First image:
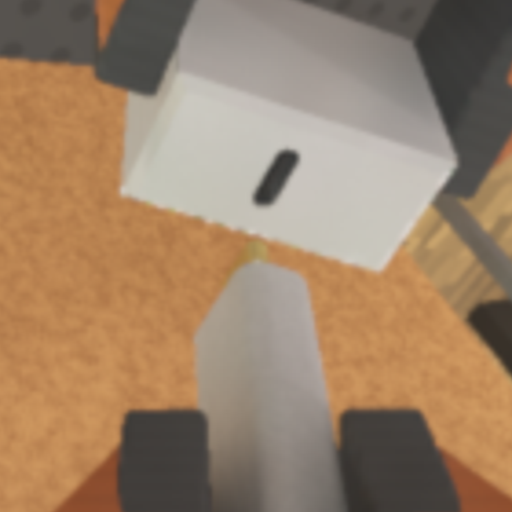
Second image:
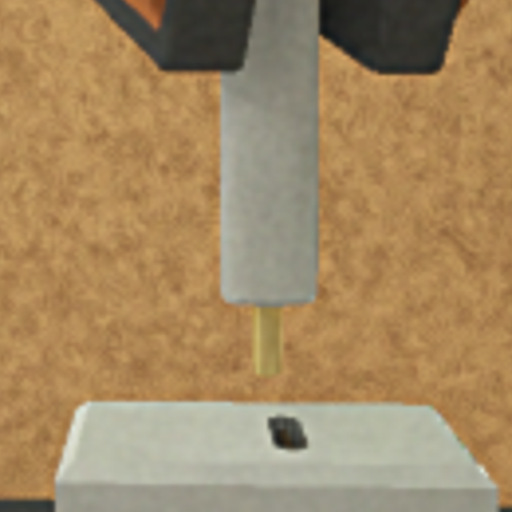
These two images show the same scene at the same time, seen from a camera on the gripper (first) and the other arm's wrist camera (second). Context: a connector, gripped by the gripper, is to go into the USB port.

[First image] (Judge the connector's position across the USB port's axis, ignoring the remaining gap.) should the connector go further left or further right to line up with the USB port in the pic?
further right
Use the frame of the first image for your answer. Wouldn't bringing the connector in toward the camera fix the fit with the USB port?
Yes
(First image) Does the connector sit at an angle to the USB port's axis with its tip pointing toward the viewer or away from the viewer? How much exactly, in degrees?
0.4° away
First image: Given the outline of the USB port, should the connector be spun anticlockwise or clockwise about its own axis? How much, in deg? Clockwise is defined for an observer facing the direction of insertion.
2.3° anticlockwise
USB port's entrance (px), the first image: [275, 178]
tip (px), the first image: [243, 264]
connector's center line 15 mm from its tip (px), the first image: [255, 368]
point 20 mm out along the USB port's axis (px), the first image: [293, 315]
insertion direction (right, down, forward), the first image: [0.01, -0.58, 0.81]
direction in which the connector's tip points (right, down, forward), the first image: [-0.01, -0.58, 0.82]
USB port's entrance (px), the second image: [287, 432]
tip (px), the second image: [266, 364]
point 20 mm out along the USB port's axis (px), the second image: [291, 187]
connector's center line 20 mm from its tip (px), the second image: [266, 144]
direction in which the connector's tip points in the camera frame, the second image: [0.02, 0.99, 0.14]
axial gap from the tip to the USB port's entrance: 2.8 mm
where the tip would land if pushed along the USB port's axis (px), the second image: [266, 394]
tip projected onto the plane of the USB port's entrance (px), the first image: [242, 247]
